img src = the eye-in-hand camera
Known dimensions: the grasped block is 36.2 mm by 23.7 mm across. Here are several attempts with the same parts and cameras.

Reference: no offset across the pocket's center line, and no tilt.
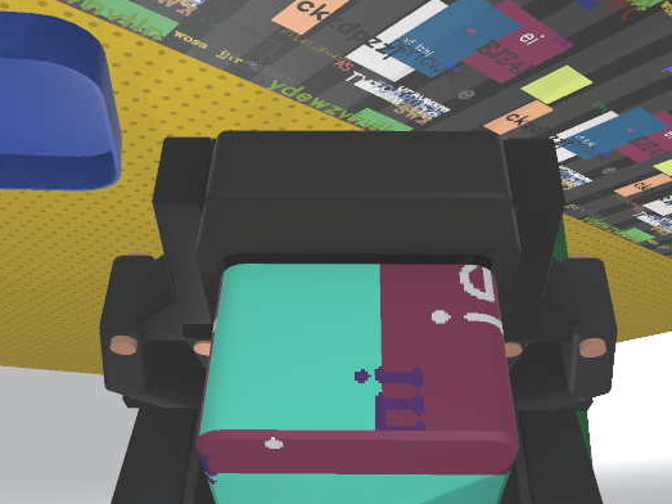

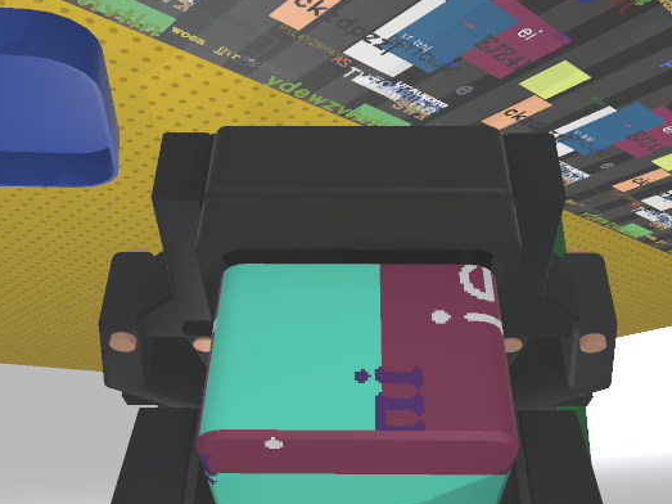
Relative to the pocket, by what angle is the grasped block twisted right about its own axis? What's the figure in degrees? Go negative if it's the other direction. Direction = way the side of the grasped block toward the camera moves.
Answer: 0
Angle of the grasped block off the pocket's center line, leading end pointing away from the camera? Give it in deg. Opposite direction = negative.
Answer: 0
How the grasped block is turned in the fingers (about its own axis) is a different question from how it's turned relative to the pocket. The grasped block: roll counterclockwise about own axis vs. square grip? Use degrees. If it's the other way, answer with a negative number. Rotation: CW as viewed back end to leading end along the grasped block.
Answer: 0
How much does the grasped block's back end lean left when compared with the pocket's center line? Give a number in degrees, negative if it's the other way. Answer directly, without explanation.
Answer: 0
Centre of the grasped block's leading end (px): x=357, y=316
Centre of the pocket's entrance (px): x=358, y=310

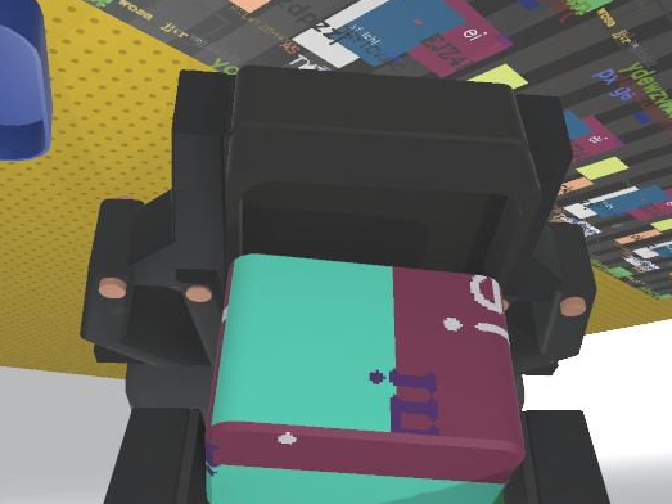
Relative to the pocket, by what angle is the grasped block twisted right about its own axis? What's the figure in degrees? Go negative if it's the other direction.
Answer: +1
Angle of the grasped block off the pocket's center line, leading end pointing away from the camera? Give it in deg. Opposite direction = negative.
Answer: 0
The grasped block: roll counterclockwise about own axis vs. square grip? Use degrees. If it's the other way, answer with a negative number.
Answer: -8
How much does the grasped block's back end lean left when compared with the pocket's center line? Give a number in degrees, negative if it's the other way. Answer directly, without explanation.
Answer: +3
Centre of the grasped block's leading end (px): x=358, y=316
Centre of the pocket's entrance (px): x=374, y=254

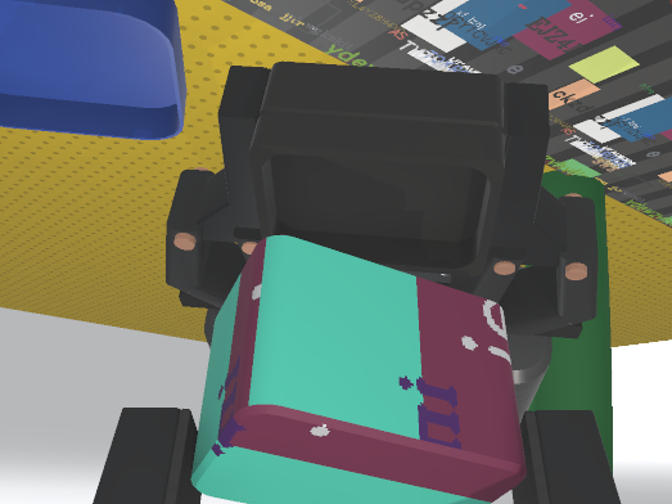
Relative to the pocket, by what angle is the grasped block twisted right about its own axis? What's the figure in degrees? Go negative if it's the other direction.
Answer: +25
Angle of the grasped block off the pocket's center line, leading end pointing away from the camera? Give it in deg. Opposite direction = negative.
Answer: +2
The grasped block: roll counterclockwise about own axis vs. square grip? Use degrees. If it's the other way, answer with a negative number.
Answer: -25
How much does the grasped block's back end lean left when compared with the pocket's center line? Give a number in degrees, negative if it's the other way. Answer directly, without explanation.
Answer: -5
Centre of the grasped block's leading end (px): x=357, y=316
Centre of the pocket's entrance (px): x=374, y=215

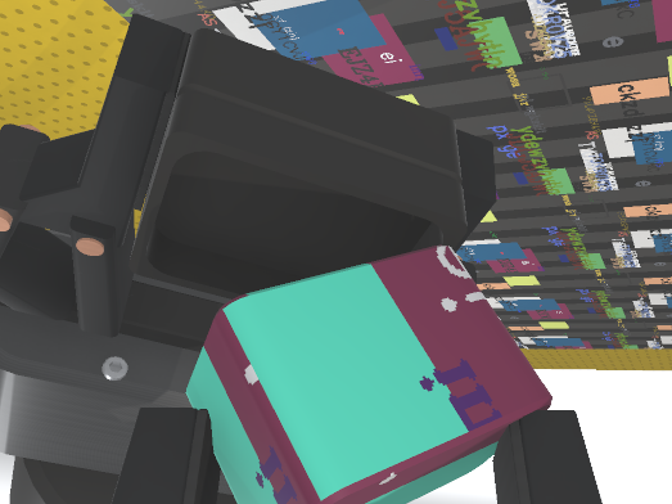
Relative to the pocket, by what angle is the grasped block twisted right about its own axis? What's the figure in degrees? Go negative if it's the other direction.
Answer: -3
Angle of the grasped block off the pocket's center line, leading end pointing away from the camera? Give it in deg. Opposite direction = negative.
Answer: -11
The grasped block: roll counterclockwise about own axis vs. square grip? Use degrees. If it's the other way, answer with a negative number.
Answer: -24
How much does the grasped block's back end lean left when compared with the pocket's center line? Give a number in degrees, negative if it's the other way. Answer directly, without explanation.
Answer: -30
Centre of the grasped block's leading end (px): x=319, y=316
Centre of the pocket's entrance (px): x=293, y=249

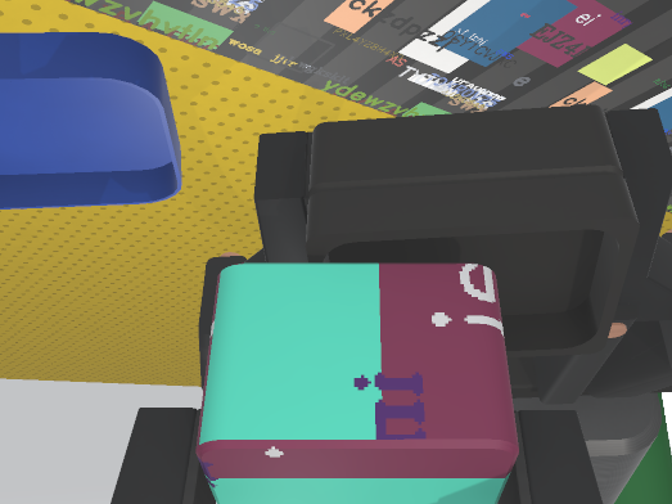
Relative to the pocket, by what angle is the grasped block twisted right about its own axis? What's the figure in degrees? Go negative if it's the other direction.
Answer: +5
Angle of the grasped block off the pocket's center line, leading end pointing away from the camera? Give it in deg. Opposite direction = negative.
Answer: -4
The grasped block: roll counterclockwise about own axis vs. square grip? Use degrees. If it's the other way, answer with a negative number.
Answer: 0
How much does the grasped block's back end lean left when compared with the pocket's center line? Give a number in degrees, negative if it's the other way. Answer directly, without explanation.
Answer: 0
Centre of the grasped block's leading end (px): x=356, y=311
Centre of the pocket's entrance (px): x=467, y=300

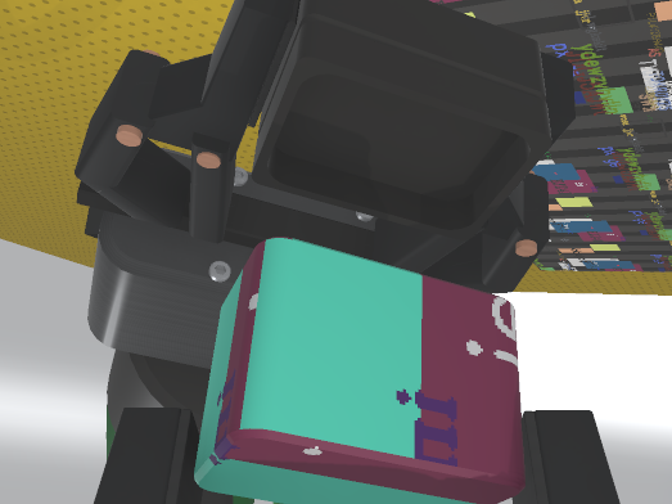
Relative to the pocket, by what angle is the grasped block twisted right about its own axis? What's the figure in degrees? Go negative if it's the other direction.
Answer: +2
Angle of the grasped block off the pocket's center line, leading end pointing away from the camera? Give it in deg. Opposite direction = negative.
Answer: -2
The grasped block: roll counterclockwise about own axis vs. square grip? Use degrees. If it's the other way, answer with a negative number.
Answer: -23
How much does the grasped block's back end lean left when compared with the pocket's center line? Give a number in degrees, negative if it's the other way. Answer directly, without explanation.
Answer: 0
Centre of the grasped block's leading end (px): x=364, y=307
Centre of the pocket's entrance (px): x=395, y=161

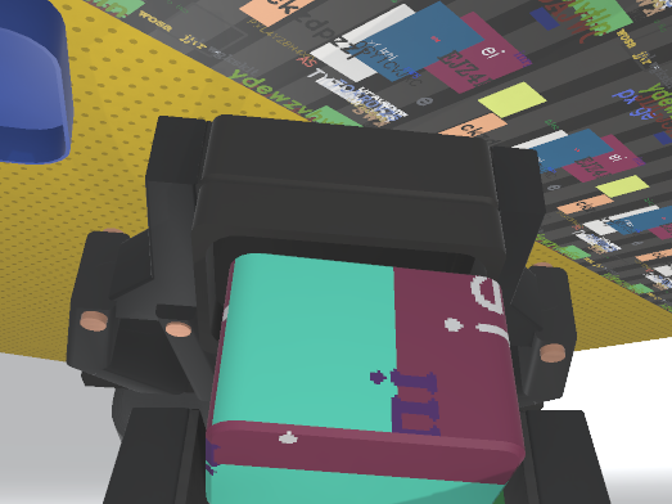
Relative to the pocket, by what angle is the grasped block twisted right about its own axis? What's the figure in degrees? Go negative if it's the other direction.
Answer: +2
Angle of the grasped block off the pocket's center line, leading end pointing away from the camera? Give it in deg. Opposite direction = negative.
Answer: 0
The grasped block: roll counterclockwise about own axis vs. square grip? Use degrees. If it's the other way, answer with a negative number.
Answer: -8
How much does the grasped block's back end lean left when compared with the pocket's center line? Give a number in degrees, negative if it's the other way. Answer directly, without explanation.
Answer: 0
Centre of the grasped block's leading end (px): x=358, y=316
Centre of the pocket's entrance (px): x=341, y=305
